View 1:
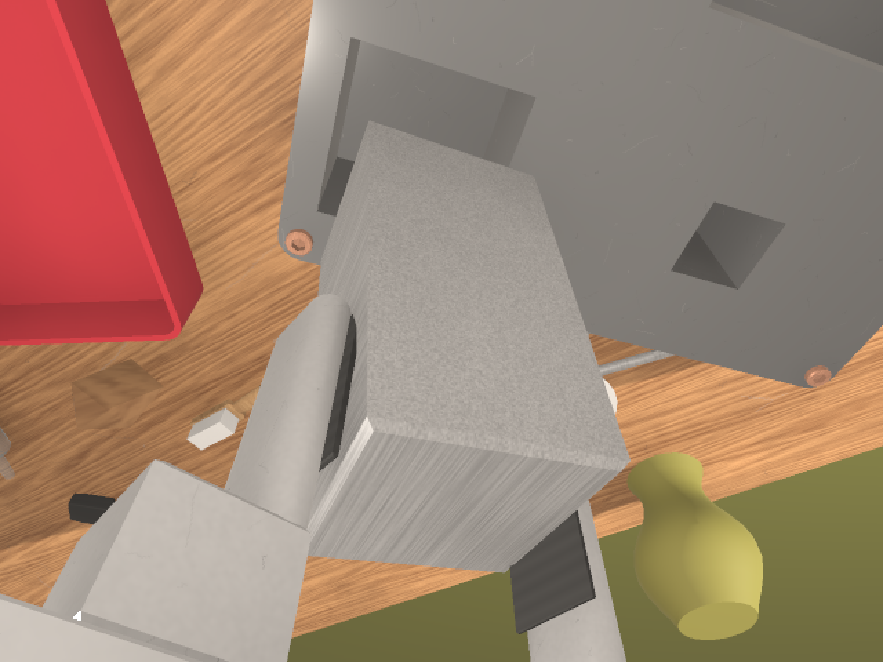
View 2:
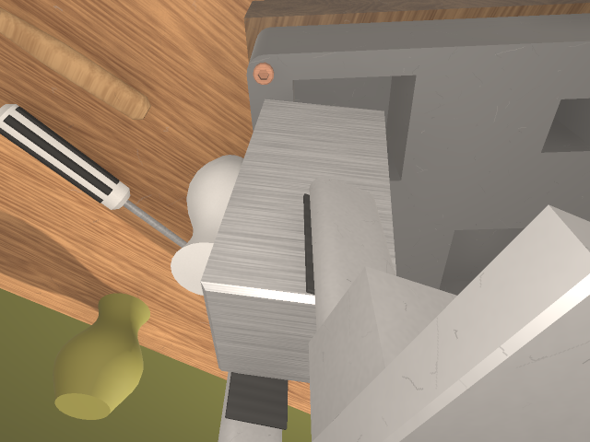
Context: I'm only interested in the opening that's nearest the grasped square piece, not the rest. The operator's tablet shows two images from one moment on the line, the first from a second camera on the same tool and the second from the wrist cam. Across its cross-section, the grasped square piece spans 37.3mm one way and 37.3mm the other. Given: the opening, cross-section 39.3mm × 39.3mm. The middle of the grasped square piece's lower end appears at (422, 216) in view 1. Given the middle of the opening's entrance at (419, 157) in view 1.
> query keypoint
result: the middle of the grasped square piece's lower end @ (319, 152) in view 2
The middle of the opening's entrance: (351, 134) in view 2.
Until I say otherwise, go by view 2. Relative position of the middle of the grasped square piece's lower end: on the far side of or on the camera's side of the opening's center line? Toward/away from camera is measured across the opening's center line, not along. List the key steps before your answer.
View 2: leading end at (319, 152), opening at (351, 134)
View 1: leading end at (422, 216), opening at (419, 157)
Let g be the gap along the axis, d the offset away from view 2's camera, and s the offset to the right in view 2
s ≈ -11.9 mm
In view 2 it looks 2.8 mm out along the axis: 0.45 g + 0.89 d + 0.08 s = 2.8
In view 1 it looks 1.6 mm across the axis (right is positive): 1.0 d + 0.03 s = 1.6
Solving: g = 4.5 mm, d = 2.0 mm
So: far side

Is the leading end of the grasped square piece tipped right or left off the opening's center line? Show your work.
Leading end at (319, 152)
50 mm back along its center line: (304, 264)
If it were straight, that would be at (328, 248)
The difference has a component of 28.3 px left
At about 3.94 px/mm, that's 28.3 / 3.94 = 7.2 mm
Its rear end leans asin(7.2 / 50) = 8° that way, so its leading end points right
So: right

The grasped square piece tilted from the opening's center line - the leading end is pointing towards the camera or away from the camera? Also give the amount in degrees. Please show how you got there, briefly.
Leading end at (319, 152)
50 mm back along its center line: (304, 264)
If it were straight, that would be at (328, 248)
The difference has a component of 14.3 px away from the camera
At about 2.93 px/mm, that's 14.3 / 2.93 = 4.9 mm
Its rear end leans asin(4.9 / 50) = 6° that way, so its leading end points towards the camera
So: 6 degrees towards

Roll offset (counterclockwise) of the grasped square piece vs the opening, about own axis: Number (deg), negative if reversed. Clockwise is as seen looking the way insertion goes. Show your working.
Across its leading end, its midline runs from (269, 146) to (369, 157)
Matched to the opening, that would run from (269, 150) to (370, 153)
So it's rolled about 5° clockwise
So: -5

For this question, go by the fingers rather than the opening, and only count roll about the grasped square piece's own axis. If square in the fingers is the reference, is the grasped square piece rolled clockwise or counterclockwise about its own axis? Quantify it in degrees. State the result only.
20 degrees counterclockwise
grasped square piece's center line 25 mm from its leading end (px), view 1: (429, 291)
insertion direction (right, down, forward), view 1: [0.00, -0.61, 0.79]
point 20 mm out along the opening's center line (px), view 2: (358, 163)
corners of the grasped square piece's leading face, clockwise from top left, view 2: (269, 101), (379, 112), (361, 195), (269, 185)
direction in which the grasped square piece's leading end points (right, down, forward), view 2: [0.12, -0.70, 0.70]
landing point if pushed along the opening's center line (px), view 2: (318, 146)
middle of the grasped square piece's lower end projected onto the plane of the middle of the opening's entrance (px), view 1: (423, 207)

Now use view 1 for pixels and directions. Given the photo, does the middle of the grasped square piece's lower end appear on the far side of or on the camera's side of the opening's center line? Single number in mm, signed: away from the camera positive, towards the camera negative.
12.0

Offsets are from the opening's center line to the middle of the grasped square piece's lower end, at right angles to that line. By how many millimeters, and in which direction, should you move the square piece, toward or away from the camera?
12.0 mm toward the camera
